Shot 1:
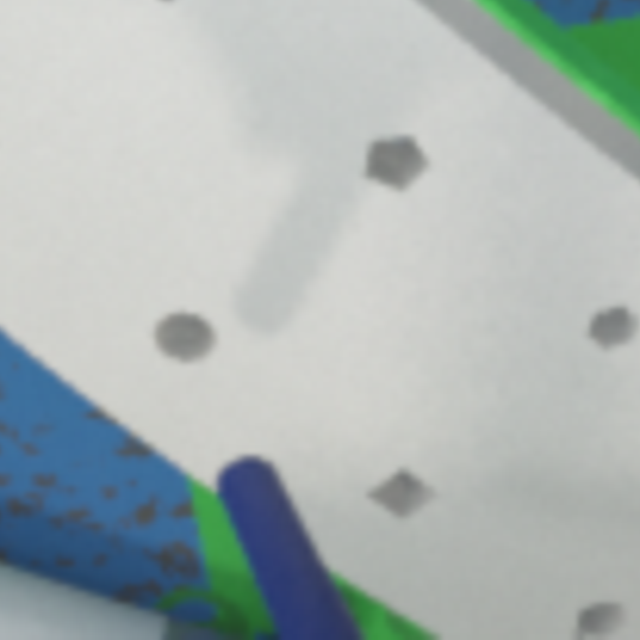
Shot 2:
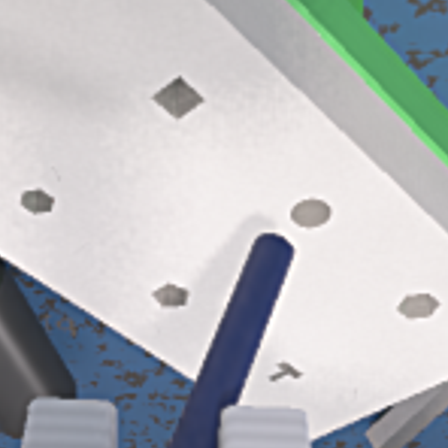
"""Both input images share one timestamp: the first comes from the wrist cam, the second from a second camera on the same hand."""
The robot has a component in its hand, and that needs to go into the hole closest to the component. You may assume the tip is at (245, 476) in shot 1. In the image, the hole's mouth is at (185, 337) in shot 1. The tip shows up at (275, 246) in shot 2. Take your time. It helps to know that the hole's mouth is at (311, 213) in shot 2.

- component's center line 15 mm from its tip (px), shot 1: (295, 582)
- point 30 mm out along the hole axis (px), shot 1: (135, 535)
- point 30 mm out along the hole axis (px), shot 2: (323, 402)
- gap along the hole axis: 12.4 mm
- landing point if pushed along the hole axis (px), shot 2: (272, 173)
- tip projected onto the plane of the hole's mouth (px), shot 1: (256, 400)
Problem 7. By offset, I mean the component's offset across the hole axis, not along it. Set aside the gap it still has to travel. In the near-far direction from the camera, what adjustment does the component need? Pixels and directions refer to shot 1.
Move it nearer the camera.
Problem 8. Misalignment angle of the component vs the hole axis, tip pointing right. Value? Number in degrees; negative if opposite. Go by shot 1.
-17
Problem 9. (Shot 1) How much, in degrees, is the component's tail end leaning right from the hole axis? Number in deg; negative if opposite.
17
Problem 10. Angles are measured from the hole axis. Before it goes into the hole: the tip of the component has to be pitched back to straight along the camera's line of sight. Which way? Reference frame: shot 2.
Toward the lens
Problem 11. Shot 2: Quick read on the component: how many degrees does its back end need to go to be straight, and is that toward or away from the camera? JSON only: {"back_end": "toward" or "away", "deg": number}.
{"back_end": "away", "deg": 3}
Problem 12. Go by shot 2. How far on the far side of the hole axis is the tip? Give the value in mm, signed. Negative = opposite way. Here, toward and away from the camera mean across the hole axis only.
-7.5
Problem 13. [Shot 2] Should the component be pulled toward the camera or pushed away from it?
pushed
